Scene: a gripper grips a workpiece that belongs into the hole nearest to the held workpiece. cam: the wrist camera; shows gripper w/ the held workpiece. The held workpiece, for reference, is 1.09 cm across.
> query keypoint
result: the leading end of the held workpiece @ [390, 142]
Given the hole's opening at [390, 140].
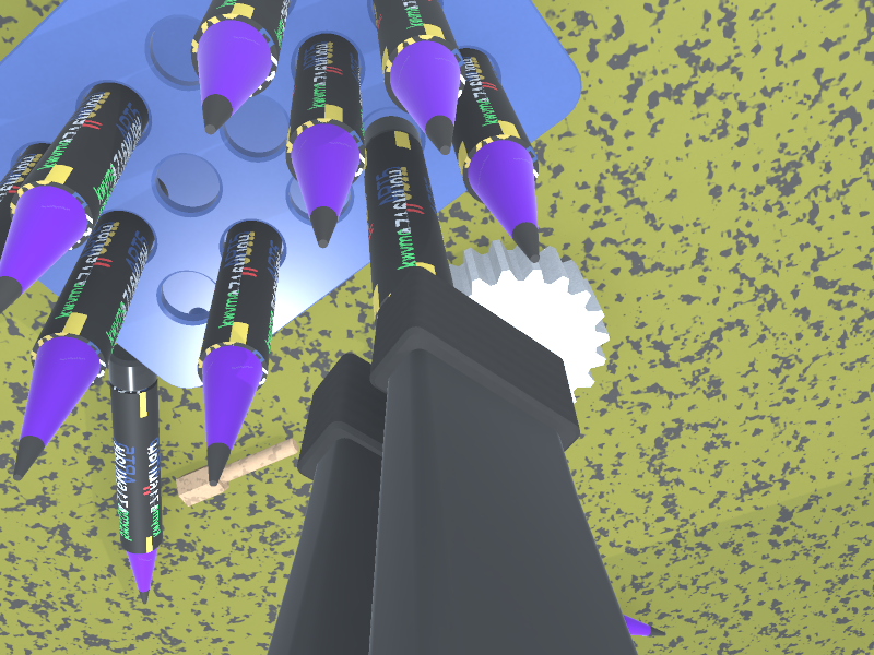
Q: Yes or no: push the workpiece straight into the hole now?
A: Yes. It's lined up and straight, so guide it straight in.
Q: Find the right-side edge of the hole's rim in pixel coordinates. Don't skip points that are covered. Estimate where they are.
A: [421, 136]
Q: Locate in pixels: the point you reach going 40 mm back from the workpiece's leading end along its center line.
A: [405, 240]
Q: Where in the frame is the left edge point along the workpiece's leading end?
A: [367, 145]
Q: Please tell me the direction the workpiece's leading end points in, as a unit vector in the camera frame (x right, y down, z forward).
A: [-0.10, -0.54, 0.84]
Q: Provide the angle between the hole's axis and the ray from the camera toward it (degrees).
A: 21°
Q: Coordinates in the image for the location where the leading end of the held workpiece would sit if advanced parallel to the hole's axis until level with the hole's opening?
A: [390, 142]
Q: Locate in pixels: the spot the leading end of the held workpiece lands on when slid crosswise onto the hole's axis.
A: [390, 141]
